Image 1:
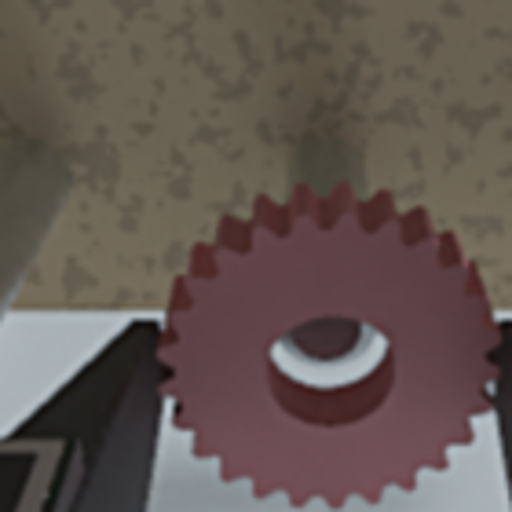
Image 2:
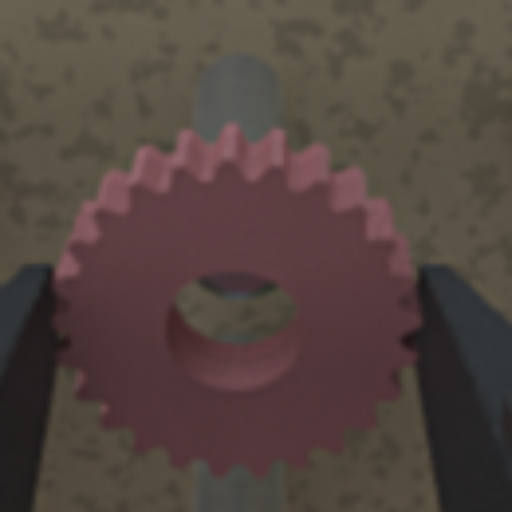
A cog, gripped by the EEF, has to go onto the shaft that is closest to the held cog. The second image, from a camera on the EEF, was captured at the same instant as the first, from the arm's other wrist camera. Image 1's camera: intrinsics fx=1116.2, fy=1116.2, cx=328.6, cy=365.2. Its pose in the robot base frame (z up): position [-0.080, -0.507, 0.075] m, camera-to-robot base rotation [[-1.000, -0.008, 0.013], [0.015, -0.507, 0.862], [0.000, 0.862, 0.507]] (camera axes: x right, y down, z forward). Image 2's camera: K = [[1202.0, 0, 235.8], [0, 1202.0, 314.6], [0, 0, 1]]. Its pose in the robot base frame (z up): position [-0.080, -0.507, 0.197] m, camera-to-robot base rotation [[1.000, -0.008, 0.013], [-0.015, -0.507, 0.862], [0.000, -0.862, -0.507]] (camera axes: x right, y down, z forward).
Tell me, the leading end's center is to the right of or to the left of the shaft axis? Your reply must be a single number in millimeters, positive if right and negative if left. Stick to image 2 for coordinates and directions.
-0.3
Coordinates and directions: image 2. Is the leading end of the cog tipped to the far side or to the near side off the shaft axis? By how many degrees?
0°
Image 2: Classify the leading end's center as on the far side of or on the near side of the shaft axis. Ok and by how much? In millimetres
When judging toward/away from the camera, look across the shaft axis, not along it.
1.6 mm to the far side
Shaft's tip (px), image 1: (325, 329)
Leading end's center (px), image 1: (327, 333)
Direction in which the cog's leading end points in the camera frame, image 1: [-0.04, -0.51, 0.86]
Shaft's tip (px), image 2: (240, 258)
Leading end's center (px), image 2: (237, 288)
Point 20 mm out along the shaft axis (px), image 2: (240, 358)
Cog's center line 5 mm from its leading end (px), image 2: (235, 312)
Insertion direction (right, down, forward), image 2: [0.00, -0.51, 0.86]
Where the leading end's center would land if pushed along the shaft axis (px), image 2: (237, 271)
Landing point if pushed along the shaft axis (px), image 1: (327, 317)
